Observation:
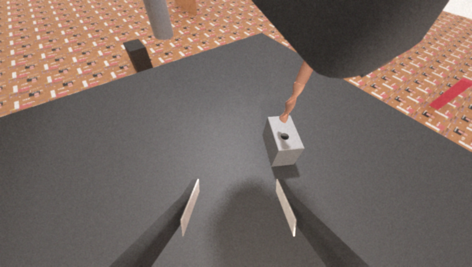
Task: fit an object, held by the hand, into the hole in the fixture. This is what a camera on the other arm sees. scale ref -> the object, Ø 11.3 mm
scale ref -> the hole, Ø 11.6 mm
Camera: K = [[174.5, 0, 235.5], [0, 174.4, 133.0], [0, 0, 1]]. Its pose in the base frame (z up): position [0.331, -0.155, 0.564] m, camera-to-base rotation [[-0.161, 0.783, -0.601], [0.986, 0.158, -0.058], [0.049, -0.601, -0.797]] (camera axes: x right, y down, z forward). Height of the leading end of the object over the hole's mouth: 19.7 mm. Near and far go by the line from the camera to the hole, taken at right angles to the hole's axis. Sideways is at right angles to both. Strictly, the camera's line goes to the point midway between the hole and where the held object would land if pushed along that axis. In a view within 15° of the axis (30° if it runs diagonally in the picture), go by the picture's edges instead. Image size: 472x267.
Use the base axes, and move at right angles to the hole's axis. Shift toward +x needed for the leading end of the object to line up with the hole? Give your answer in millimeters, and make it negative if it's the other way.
10.6
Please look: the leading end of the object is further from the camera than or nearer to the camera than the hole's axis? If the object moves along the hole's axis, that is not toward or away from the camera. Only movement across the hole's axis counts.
Further
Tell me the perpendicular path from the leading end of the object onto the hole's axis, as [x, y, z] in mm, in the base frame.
[10.6, 8.6, 0.0]
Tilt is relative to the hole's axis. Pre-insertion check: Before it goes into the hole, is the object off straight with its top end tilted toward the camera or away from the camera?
Its top end is tilted 6° toward the camera.
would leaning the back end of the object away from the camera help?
yes
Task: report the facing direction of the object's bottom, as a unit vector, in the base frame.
[-0.11, -0.01, -0.99]
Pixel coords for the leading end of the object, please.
[282, 120]
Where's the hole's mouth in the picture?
[284, 136]
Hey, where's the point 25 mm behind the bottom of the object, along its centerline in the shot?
[288, 108]
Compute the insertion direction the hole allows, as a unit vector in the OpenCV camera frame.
[-0.05, 0.60, 0.80]
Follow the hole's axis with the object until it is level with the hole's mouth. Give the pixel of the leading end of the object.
[278, 129]
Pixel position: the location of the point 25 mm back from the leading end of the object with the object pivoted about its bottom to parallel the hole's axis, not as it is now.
[287, 106]
